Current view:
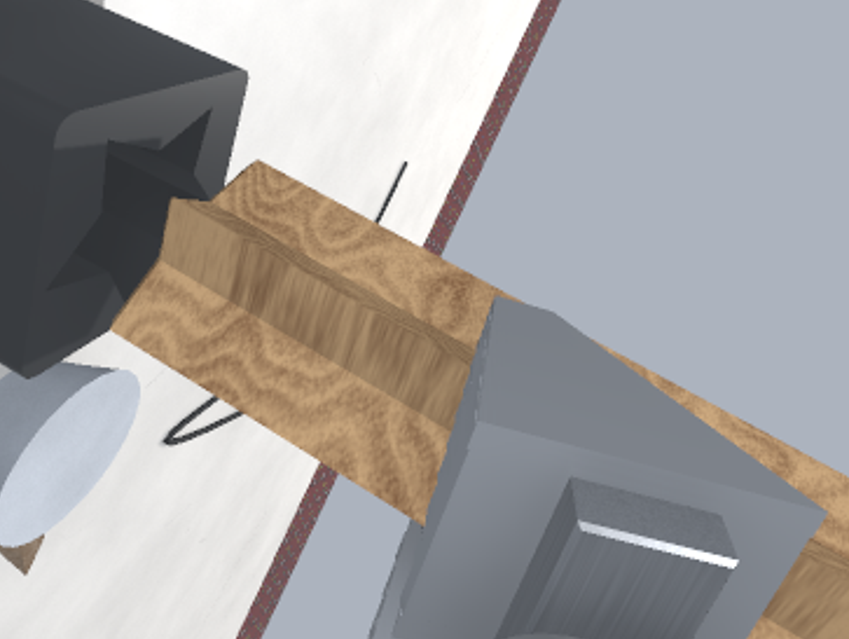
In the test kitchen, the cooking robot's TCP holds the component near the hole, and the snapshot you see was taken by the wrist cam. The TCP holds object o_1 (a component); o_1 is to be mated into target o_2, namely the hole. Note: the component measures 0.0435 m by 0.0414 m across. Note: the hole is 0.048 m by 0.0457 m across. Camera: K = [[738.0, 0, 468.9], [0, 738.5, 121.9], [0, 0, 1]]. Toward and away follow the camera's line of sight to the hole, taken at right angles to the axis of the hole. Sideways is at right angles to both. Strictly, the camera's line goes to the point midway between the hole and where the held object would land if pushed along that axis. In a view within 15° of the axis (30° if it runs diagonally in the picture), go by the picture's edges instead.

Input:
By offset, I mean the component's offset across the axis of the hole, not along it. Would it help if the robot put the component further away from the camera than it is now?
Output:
No

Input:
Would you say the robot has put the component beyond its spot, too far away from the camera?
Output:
Yes

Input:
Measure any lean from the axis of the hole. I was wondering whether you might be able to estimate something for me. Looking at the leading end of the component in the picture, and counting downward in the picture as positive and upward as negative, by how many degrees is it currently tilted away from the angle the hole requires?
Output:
-3°

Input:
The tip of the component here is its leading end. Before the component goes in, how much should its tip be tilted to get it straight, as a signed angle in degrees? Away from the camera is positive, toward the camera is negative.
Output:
+2°

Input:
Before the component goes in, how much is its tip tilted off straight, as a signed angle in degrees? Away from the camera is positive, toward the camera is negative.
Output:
-2°

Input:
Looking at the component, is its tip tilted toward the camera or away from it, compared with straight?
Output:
toward

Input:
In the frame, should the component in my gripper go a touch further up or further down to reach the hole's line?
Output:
up
